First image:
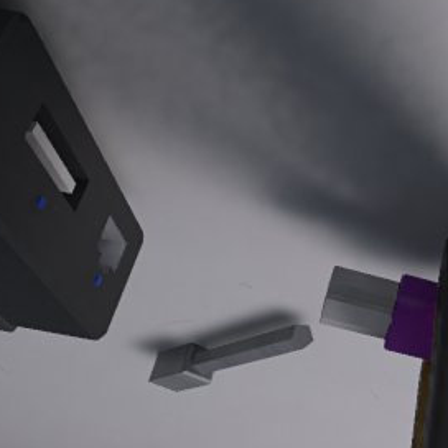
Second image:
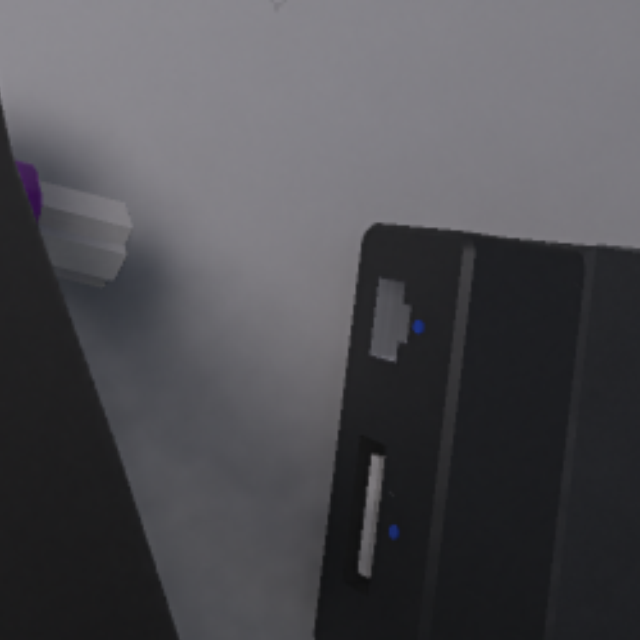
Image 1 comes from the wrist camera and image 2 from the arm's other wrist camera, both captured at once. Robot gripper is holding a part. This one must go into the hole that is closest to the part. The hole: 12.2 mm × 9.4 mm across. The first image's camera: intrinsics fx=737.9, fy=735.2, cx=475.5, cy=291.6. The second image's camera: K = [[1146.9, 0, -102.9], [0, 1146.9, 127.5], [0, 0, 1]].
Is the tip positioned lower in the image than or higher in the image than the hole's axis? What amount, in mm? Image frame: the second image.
Higher, 5.5 mm

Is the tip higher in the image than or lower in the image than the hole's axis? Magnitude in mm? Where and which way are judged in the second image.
Higher, 5.5 mm

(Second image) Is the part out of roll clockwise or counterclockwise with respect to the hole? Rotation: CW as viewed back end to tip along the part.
Clockwise

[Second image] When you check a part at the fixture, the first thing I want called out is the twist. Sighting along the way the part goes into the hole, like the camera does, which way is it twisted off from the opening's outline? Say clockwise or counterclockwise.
clockwise

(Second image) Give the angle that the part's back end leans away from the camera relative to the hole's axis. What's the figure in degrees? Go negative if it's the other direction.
-2

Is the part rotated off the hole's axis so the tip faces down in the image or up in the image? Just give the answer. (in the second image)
Down

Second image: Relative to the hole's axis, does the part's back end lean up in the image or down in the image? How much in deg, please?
Up, 6°
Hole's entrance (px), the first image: (112,244)
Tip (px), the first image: (326,294)
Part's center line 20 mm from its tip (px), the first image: (414,316)
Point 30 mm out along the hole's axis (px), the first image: (254,271)
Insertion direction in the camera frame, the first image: [-0.98, -0.19, -0.06]
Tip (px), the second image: (115,245)
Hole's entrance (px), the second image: (387,319)
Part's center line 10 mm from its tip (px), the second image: (53,230)
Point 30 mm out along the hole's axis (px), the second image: (206,294)
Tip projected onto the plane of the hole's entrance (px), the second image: (389,284)
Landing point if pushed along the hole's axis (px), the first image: (120,254)
